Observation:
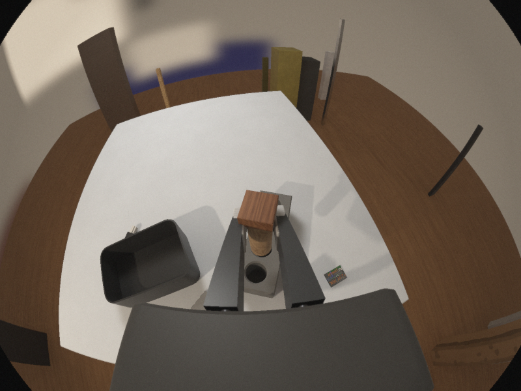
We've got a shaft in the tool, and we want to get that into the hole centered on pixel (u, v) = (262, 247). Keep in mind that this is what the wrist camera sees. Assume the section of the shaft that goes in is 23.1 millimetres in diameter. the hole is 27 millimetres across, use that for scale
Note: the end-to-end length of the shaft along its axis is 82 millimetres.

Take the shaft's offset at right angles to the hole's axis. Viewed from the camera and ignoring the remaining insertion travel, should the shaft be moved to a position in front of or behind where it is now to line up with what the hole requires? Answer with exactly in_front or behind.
behind
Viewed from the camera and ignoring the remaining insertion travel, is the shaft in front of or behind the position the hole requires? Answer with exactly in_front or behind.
in_front
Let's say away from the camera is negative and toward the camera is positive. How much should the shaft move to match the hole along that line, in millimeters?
-14.2 mm
